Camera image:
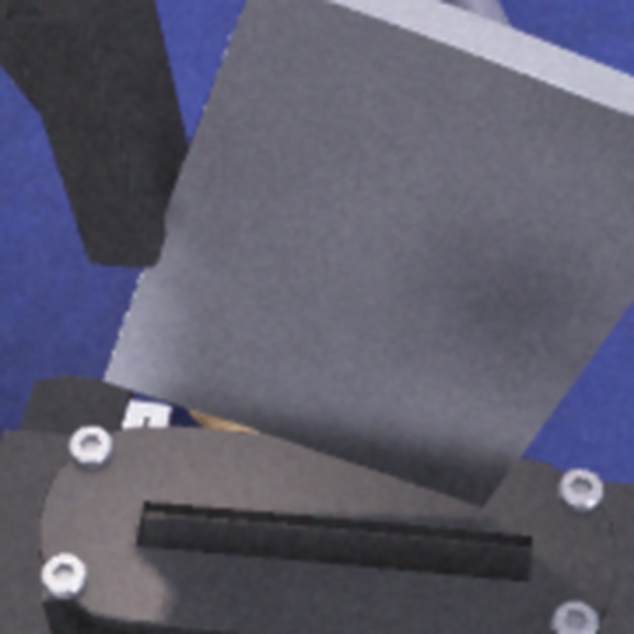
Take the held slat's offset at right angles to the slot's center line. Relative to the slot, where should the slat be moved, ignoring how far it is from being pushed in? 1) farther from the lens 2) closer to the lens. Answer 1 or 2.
2
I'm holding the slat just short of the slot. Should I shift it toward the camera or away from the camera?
I should shift it toward the camera.
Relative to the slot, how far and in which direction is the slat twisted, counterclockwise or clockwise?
It's twisted 4° clockwise.
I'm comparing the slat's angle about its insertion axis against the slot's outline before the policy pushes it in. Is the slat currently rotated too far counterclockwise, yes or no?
No.
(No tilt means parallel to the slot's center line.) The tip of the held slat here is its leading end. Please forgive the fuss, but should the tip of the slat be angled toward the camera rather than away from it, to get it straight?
No
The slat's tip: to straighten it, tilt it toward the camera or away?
Away, by 2°.
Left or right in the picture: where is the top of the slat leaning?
Right
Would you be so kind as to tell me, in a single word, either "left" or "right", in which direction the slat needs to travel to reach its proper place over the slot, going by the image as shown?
right
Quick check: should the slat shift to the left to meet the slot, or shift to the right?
It should shift to the right.
